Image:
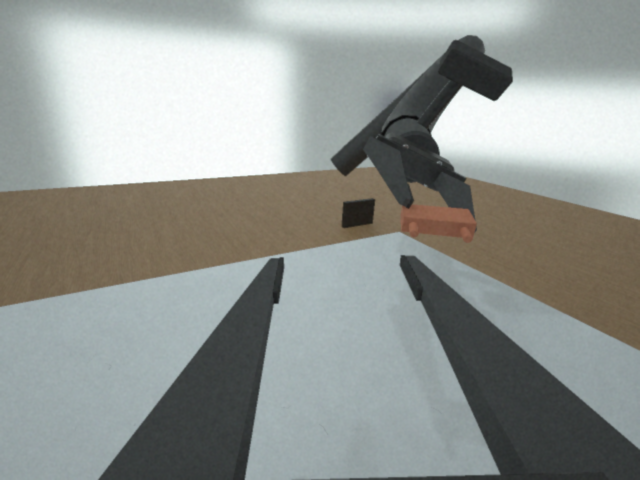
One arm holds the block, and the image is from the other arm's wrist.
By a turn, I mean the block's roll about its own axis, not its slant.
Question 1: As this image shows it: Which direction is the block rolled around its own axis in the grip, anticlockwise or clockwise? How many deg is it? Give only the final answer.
anticlockwise, 23 deg
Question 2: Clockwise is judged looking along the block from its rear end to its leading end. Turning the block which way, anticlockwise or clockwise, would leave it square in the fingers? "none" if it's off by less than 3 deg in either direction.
anticlockwise
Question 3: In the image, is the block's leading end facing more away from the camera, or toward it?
toward
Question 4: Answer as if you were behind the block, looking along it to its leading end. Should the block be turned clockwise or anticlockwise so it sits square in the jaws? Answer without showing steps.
anticlockwise
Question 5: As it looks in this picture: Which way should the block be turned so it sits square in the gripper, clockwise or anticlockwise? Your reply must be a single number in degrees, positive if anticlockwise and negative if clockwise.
-23
